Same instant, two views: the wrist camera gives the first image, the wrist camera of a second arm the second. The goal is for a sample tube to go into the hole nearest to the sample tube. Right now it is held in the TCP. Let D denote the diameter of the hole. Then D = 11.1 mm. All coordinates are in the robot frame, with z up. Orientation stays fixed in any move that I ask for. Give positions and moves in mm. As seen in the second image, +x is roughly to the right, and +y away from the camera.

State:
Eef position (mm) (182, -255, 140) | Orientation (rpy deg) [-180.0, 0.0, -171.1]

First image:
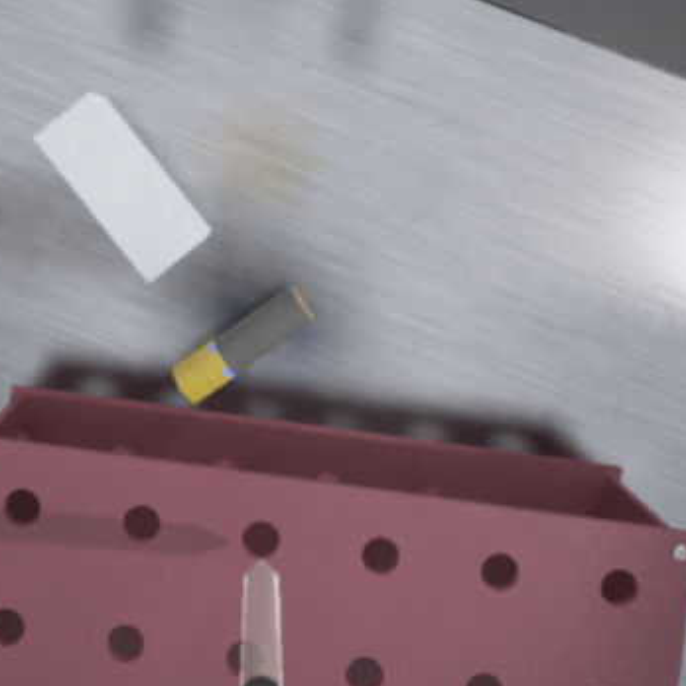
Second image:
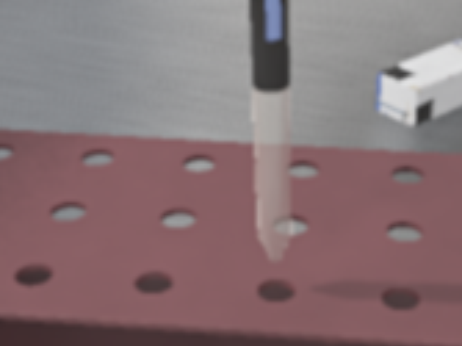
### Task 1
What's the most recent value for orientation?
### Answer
[-180.0, 0.0, -171.1]

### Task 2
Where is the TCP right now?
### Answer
(182, -255, 140)

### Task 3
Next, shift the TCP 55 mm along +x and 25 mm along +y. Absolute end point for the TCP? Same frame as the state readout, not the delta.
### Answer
(237, -230, 140)
